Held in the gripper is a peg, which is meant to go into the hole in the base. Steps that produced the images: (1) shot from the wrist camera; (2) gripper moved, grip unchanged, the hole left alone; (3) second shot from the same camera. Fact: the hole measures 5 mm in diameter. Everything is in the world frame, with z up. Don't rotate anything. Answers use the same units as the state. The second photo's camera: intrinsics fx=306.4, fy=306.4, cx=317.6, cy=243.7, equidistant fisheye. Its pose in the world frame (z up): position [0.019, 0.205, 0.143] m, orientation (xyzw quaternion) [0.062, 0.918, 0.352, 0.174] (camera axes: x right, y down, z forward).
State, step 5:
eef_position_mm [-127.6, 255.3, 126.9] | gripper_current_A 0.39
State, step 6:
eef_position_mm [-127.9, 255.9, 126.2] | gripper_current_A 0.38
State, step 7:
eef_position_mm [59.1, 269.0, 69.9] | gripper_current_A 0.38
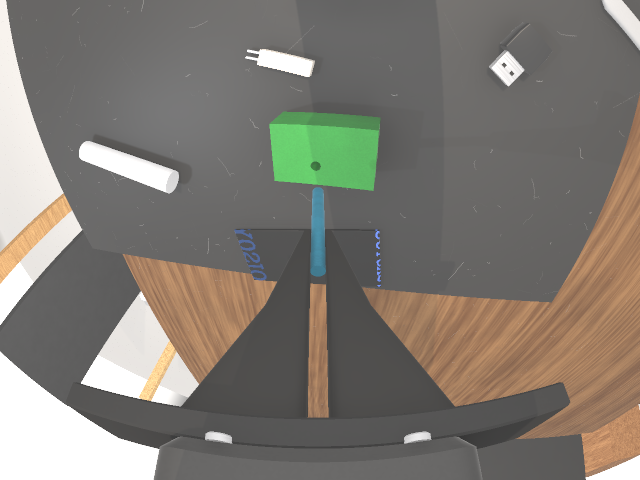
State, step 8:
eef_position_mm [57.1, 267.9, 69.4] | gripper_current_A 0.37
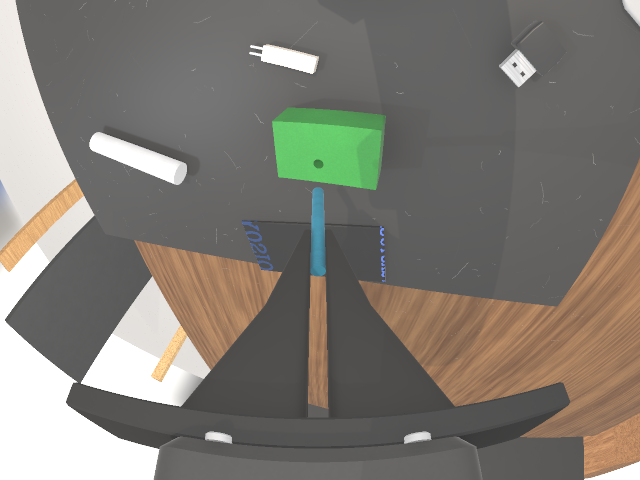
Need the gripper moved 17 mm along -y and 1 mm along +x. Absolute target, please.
[58.1, 250.9, 69.4]
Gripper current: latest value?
0.37 A
